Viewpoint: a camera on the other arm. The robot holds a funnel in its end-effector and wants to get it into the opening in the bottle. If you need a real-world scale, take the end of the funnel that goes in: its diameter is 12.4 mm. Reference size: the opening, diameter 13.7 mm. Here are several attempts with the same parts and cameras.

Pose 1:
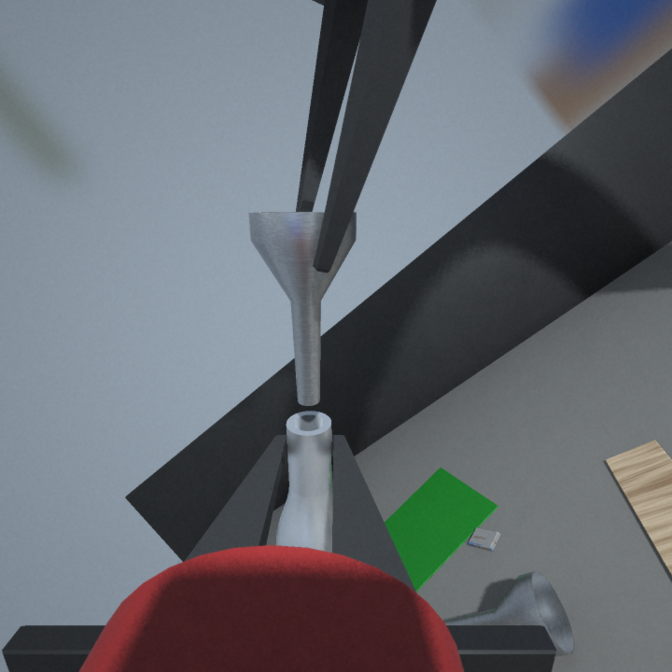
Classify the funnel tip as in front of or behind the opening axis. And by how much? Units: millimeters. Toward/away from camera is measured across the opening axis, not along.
0 mm
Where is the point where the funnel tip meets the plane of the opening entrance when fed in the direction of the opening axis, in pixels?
(309, 422)

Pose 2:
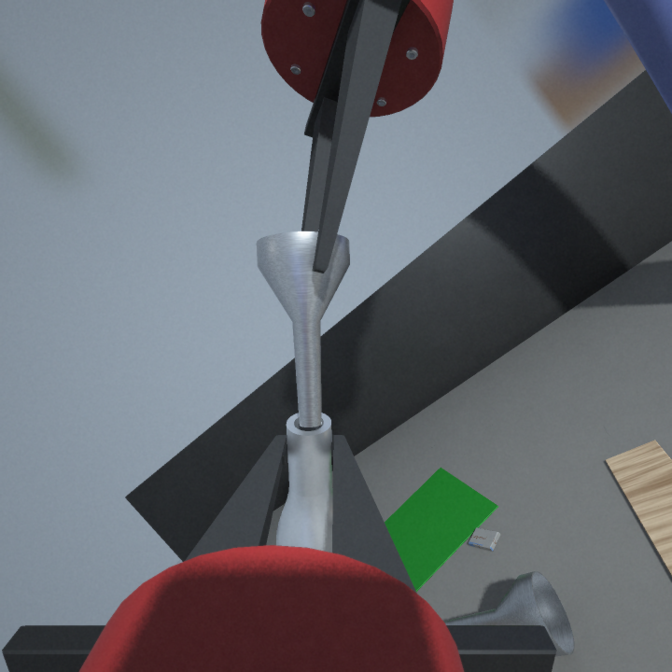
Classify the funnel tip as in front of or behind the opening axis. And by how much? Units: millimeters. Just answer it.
in front, 5 mm
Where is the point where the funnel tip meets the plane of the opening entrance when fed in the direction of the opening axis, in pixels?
(310, 428)

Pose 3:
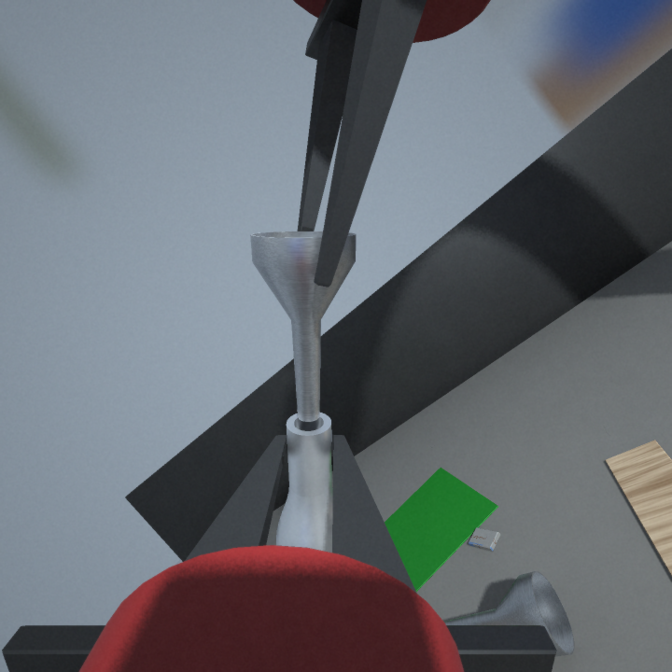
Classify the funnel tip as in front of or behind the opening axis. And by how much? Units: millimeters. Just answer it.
0 mm
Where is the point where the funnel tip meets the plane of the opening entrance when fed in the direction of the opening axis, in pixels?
(308, 422)

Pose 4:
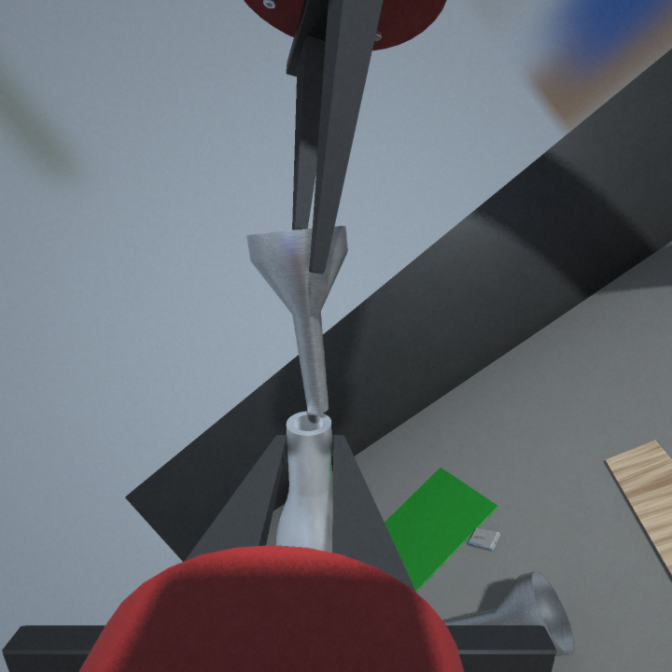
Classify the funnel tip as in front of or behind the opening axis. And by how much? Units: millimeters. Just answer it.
behind, 4 mm
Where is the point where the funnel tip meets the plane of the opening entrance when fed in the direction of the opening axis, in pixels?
(318, 417)

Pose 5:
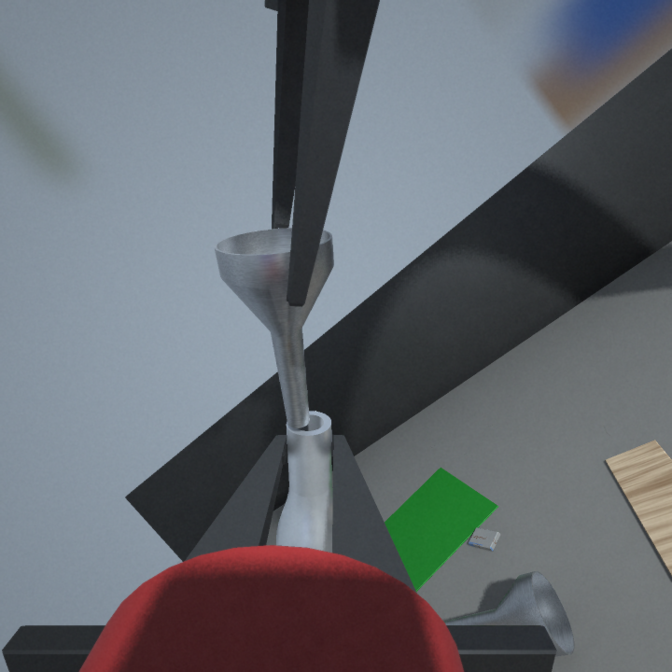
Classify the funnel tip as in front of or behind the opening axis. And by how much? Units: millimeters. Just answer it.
in front, 4 mm
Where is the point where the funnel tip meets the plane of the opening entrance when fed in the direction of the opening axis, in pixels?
(298, 427)

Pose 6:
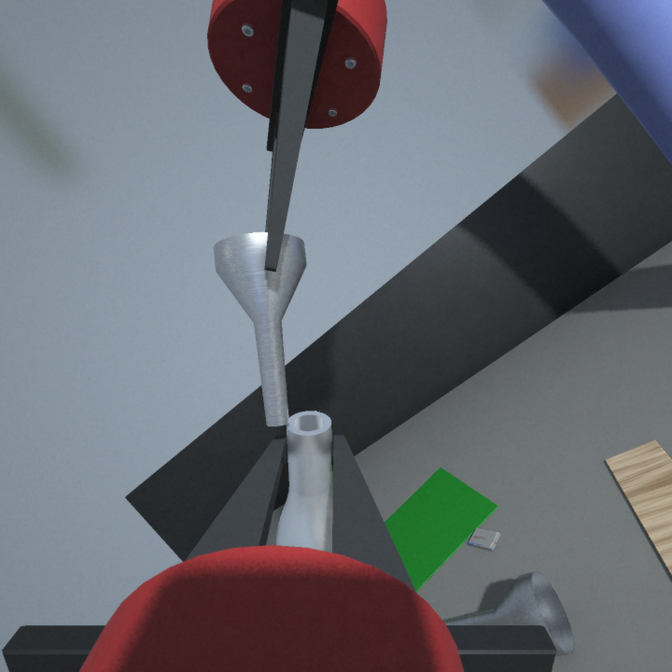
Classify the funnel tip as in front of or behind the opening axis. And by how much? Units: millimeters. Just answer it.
in front, 2 mm
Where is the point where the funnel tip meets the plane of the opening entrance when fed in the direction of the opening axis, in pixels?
(278, 427)

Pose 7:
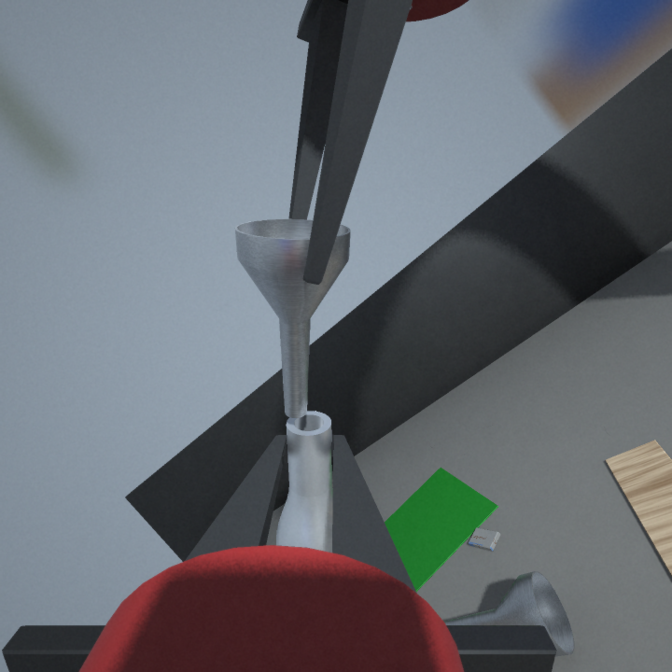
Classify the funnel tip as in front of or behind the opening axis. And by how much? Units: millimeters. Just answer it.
in front, 1 mm
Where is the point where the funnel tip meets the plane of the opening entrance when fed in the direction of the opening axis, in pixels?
(296, 424)

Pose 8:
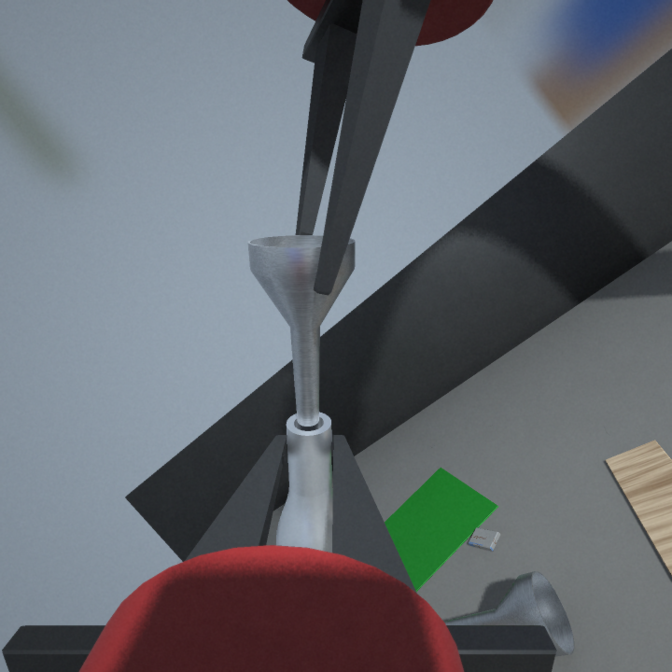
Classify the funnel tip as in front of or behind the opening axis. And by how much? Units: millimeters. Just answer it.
0 mm
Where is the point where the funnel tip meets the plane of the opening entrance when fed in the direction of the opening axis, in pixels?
(308, 422)
